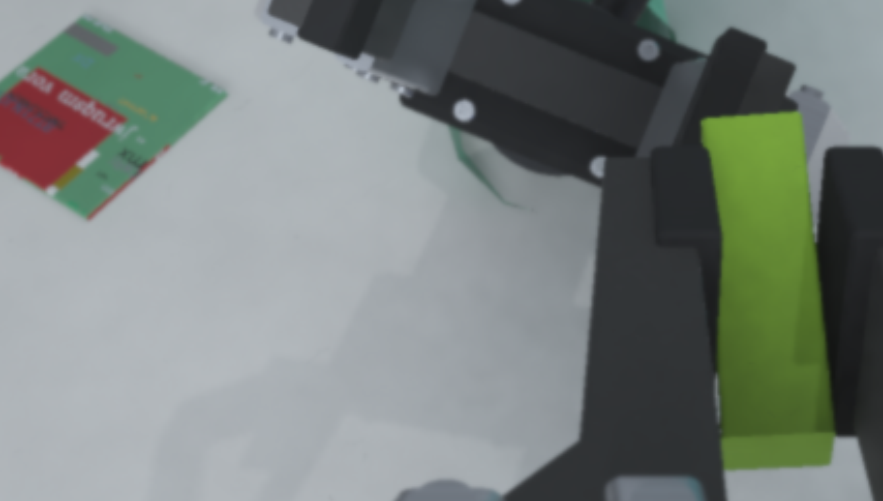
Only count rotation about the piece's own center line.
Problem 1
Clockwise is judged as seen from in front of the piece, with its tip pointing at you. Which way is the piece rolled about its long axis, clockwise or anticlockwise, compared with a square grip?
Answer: clockwise

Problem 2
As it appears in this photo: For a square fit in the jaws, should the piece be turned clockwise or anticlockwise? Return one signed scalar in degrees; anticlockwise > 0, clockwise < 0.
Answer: -6.2

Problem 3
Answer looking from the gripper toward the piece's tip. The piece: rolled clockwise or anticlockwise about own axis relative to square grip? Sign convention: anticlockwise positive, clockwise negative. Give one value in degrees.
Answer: 6.2
